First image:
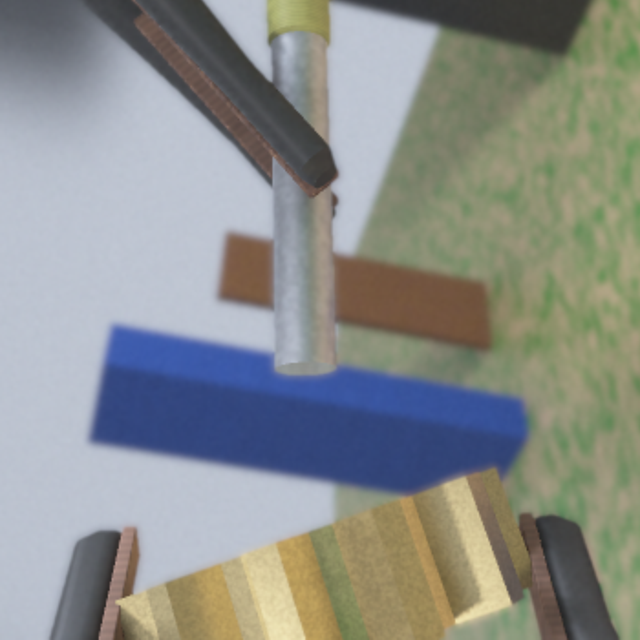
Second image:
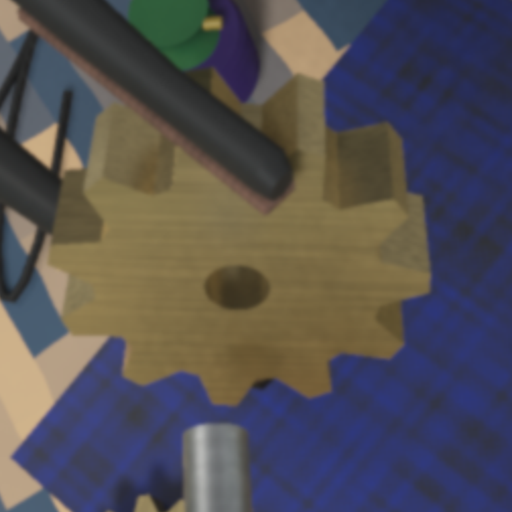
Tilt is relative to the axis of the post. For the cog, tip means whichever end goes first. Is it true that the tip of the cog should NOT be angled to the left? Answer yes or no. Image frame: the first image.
yes
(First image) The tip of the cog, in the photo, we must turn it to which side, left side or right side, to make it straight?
right
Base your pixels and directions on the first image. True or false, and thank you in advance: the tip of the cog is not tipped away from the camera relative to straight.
True
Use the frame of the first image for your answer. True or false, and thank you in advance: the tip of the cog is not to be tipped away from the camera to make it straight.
False
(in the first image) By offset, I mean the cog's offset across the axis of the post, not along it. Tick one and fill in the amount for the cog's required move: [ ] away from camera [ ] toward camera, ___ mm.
Toward camera, 3 mm
